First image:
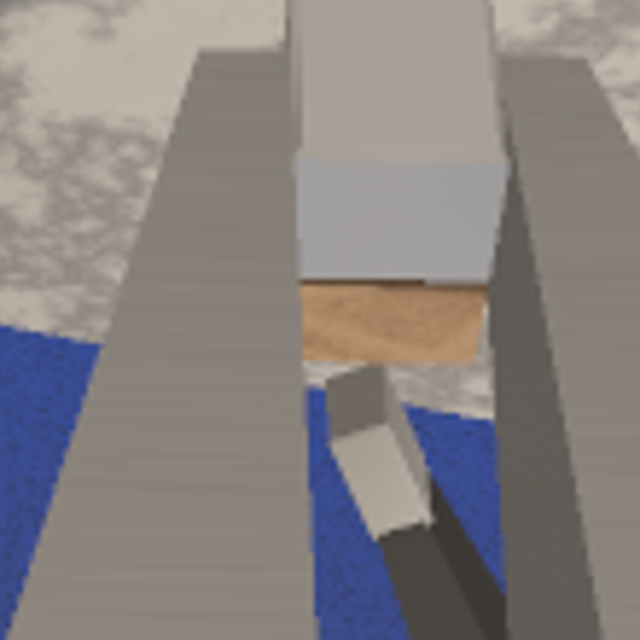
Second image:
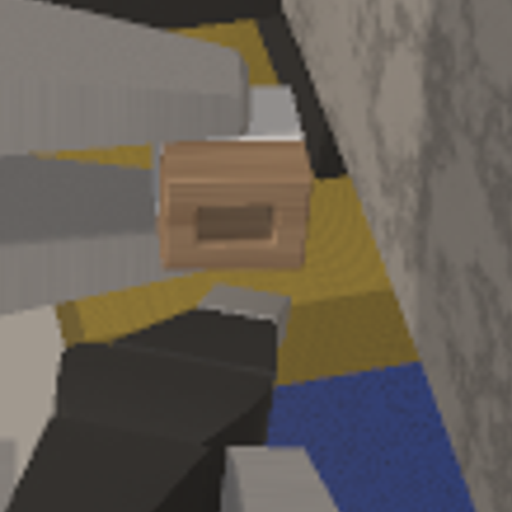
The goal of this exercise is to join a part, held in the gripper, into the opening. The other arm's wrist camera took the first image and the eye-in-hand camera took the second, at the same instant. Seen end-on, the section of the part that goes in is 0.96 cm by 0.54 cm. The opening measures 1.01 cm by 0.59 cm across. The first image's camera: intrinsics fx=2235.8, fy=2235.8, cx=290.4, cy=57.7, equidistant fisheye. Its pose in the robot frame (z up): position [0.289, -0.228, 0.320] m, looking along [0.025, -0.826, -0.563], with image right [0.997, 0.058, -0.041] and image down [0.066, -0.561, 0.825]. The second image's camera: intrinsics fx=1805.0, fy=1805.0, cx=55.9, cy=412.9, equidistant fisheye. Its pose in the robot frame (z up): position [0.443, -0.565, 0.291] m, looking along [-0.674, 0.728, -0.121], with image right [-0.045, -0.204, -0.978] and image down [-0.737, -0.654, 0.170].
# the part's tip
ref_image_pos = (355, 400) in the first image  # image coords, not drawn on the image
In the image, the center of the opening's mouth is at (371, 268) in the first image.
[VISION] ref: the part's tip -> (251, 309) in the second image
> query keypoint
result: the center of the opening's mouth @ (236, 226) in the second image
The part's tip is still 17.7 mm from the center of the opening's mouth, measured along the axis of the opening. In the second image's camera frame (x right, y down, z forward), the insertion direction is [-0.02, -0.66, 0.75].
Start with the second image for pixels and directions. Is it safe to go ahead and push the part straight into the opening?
Not yet. Tilt the part's rear end 12° to the right and 27° further from the camera, pivoting on its leading end. Turn it 3° anticlockwise, as seen from its rear end. Then guide it straight in.
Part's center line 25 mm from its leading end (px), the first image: (448, 606)
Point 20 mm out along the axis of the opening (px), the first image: (353, 416)
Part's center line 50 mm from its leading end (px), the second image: (162, 429)
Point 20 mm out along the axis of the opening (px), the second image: (252, 321)
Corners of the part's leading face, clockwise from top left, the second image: (218, 283), (290, 296), (284, 336), (212, 322)
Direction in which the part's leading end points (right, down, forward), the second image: [0.28, -0.29, 0.92]
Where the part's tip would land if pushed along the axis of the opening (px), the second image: (237, 226)
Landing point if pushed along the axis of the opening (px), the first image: (371, 267)
